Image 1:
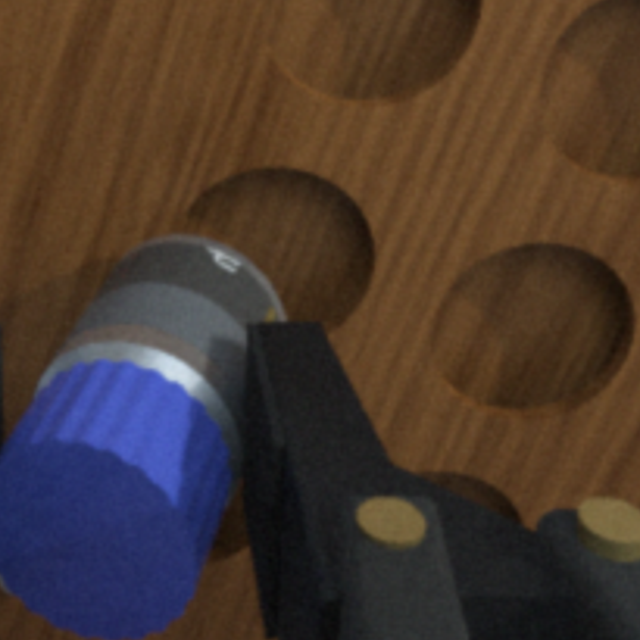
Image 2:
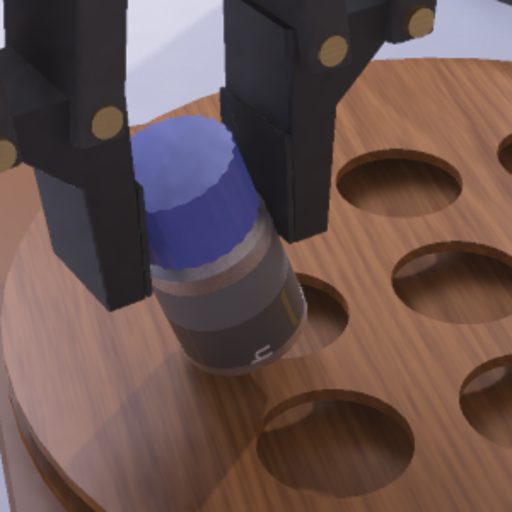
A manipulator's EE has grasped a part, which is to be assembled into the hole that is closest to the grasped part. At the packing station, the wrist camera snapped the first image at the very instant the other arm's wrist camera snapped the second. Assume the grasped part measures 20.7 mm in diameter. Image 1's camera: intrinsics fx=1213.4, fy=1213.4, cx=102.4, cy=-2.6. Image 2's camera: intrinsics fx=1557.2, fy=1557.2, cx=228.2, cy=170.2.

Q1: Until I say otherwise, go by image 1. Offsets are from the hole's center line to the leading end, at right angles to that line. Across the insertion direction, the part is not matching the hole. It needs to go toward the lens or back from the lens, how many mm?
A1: Toward the lens, 2.7 mm.

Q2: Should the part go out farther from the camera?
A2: No

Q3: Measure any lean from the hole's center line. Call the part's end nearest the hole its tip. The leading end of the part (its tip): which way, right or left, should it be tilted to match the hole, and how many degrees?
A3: Left, 18°

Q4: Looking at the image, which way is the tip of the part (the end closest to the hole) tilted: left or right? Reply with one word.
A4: right

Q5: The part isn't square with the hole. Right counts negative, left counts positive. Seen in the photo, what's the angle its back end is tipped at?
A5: 18°

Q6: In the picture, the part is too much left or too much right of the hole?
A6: Too much left

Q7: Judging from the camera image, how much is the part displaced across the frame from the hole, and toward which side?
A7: 9.2 mm toward the left

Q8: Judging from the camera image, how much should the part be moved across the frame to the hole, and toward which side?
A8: 9.2 mm toward the right

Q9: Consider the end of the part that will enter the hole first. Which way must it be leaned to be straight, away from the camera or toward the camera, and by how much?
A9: Toward the camera, 4°

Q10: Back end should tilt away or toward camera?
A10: away

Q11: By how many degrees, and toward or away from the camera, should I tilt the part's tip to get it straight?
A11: 4 degrees, toward the camera.
